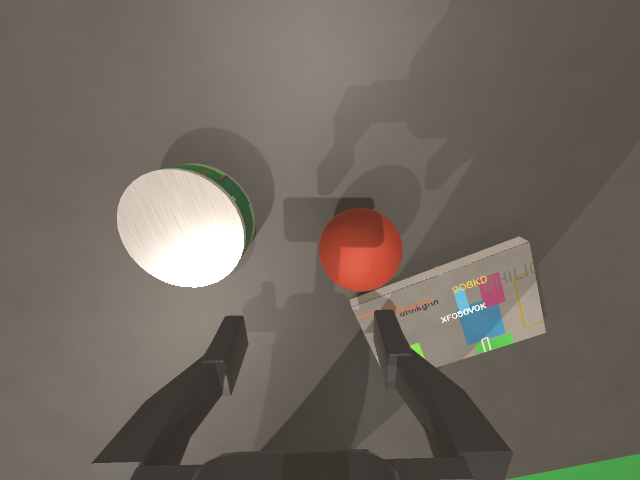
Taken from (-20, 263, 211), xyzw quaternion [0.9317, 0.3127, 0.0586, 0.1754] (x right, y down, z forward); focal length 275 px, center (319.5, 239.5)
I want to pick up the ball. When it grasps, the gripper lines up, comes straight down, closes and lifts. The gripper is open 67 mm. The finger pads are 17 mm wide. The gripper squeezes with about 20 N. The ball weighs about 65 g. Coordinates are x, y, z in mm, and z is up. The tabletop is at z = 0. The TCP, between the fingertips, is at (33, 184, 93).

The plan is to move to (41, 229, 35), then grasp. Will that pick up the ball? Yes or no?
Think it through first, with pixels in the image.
Open fingertips: (311, 236) and (410, 231)
Their height above the table: 35 mm
Way in: clear.
The fingers overlap it by 23 mm from their tips.
Width at the pads: 55 mm
Once gripped, the pads press on it about 15° from head-on.
Weight: about 65 g
Center of mass: (359, 249), 14 mm horizontally from the middle of where it's gripped
The pads can hold that.
Answer: Yes

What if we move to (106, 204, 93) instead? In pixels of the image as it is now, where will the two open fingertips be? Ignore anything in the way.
(375, 369) and (494, 365)

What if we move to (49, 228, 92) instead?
(321, 286) and (457, 280)

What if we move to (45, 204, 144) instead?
(270, 410) and (467, 403)

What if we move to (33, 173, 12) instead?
(264, 272) and (346, 269)

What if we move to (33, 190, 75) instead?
(259, 303) and (375, 298)

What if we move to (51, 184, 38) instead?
(286, 292) and (378, 288)

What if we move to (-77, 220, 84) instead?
(77, 137) and (231, 129)

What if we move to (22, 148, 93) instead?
(195, 361) and (315, 357)
